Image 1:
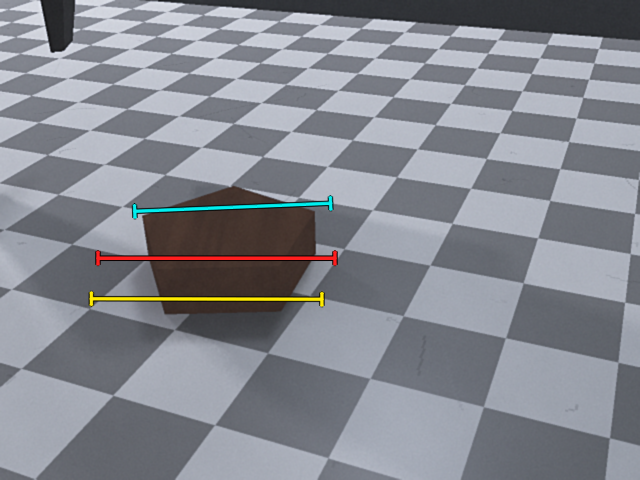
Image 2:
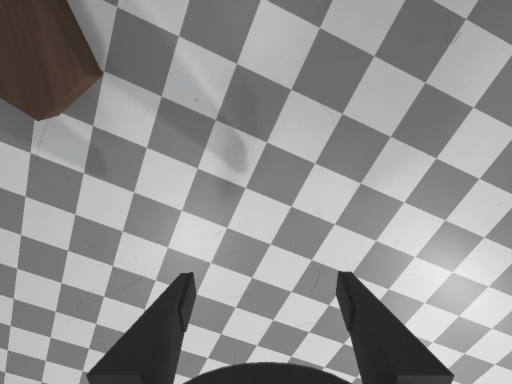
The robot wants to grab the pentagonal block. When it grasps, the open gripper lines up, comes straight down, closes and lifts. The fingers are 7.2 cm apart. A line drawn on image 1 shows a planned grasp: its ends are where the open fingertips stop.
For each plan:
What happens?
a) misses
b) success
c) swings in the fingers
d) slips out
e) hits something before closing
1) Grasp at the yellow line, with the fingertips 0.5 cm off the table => b
